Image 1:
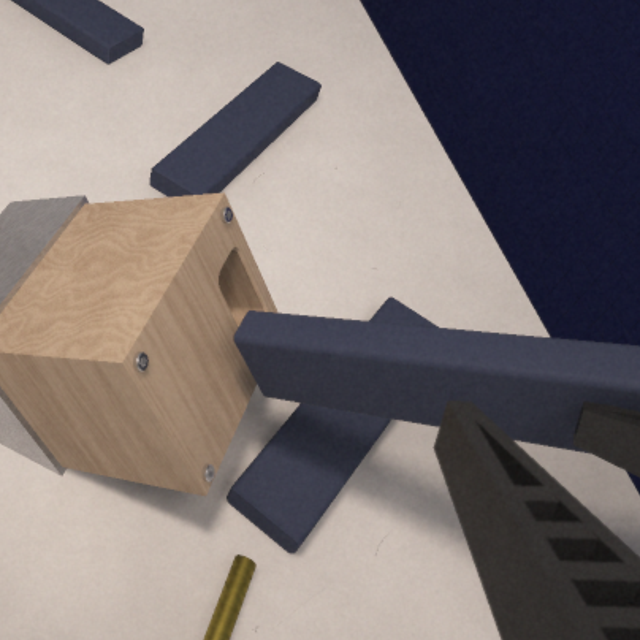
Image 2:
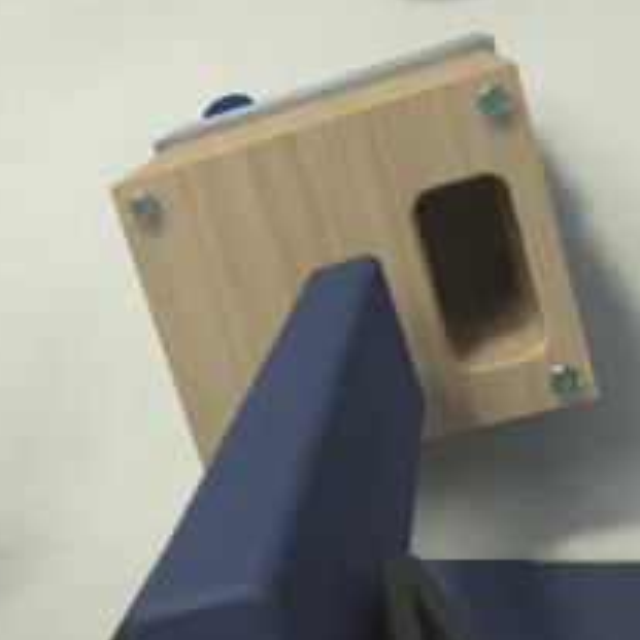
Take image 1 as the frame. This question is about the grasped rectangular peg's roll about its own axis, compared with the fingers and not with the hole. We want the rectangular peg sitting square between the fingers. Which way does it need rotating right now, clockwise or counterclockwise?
It needs rotating clockwise, by 21°.
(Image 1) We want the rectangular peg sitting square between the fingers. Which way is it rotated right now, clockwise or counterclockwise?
Right now it's rotated counterclockwise, by 21°.
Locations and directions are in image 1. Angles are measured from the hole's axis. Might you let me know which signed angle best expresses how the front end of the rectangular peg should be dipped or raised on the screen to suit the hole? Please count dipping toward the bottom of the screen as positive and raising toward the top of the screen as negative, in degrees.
+3°
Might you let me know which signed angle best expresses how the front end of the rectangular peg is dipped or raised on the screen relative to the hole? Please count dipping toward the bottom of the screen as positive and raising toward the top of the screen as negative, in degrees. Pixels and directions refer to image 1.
-3°
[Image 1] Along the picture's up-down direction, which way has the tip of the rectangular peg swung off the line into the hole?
Upward
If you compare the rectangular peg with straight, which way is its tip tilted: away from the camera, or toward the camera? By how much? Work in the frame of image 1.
Away from the camera, 3 degrees
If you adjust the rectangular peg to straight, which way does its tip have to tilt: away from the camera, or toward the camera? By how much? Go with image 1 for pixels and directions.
Toward the camera, 3 degrees
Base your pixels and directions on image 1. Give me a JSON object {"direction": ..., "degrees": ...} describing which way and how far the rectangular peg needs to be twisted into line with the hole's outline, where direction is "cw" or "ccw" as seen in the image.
{"direction": "cw", "degrees": 2}
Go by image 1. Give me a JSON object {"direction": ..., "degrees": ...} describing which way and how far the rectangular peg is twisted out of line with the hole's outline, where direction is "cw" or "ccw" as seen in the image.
{"direction": "ccw", "degrees": 2}
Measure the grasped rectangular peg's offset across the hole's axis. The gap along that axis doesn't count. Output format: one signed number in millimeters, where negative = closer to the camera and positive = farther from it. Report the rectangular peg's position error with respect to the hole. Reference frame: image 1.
-13.2
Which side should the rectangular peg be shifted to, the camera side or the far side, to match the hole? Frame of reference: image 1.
The far side, 13.2 mm.
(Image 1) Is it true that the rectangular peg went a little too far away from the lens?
No
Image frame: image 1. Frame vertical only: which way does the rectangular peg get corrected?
Toward the top
